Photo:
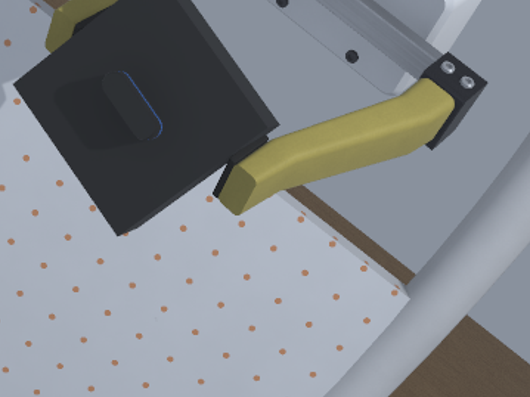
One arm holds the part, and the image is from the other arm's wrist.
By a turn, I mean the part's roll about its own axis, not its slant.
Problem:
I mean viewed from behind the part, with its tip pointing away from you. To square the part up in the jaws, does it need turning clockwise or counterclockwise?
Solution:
clockwise
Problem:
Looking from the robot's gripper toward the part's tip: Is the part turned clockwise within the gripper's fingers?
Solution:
no
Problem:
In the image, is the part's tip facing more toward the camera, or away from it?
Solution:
toward
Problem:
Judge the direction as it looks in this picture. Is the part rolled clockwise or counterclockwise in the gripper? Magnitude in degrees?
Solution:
clockwise, 16°
